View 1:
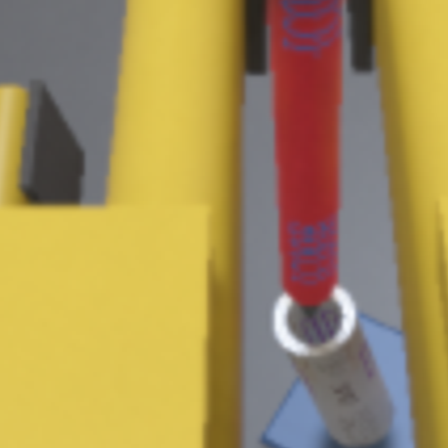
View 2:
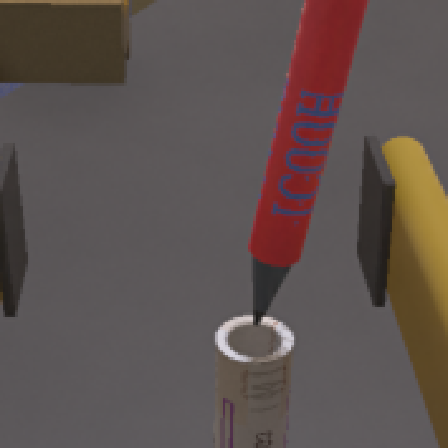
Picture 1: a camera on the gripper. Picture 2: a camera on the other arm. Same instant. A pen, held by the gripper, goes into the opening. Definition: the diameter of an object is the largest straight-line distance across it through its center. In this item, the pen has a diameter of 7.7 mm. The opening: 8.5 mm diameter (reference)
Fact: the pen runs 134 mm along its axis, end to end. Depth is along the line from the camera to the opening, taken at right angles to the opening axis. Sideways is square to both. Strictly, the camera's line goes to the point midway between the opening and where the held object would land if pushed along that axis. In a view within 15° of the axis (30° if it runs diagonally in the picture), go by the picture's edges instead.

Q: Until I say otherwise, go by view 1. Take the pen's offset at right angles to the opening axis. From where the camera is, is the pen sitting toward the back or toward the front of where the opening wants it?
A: front
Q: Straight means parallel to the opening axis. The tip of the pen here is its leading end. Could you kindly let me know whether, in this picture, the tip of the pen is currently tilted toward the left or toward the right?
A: The tip is tilted toward the left.
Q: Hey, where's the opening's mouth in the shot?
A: (314, 317)
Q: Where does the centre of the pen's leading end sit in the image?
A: (310, 316)
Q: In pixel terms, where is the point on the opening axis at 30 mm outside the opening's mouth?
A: (275, 235)
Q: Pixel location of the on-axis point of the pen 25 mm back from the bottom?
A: (309, 245)
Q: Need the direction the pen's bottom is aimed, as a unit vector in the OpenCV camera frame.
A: [-0.02, 0.54, 0.84]
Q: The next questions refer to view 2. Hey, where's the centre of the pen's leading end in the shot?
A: (256, 324)
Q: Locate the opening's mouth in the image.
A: (254, 338)
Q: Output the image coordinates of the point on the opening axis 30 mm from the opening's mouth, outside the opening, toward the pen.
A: (261, 165)
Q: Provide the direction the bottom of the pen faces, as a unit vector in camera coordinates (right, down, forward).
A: [-0.18, 0.83, 0.52]
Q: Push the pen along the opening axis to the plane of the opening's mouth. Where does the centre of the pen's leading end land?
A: (255, 343)
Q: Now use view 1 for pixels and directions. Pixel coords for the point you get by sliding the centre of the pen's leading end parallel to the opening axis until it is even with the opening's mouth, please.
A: (314, 324)
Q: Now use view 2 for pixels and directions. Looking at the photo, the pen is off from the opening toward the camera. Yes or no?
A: Yes
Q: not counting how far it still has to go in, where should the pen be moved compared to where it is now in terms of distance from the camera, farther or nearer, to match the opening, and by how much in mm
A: farther, 1.1 mm
